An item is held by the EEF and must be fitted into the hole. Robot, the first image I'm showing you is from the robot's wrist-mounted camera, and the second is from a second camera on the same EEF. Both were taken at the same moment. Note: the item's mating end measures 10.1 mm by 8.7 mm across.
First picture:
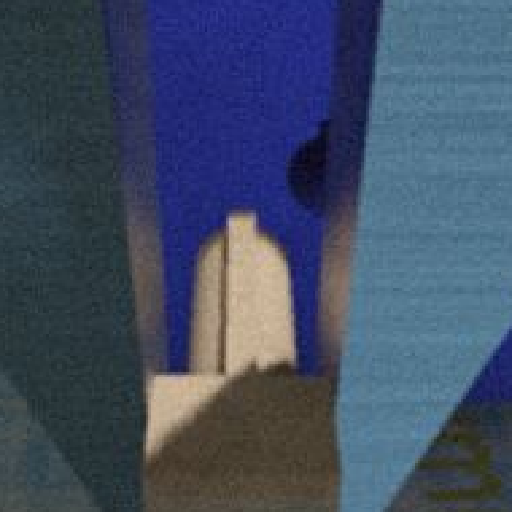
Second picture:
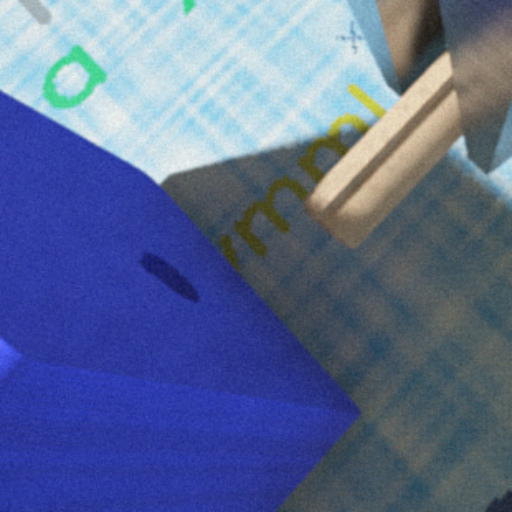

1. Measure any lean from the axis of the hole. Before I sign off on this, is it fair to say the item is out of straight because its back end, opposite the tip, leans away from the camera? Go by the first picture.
No
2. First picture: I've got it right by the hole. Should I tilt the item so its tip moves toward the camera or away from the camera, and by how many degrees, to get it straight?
Tip toward the camera, 4°
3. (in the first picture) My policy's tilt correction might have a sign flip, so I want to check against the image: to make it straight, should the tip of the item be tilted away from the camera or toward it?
The tip should be tilted toward the camera.
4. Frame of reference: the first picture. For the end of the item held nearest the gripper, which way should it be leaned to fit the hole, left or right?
right
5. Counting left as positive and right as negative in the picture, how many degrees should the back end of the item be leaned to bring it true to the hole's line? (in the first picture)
-2°
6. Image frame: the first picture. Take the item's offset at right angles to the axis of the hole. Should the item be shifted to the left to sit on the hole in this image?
No
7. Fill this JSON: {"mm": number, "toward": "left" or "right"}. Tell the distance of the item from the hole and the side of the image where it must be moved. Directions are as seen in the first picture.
{"mm": 10.1, "toward": "right"}
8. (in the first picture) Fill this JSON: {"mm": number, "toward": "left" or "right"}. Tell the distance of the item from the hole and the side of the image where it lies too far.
{"mm": 10.1, "toward": "left"}
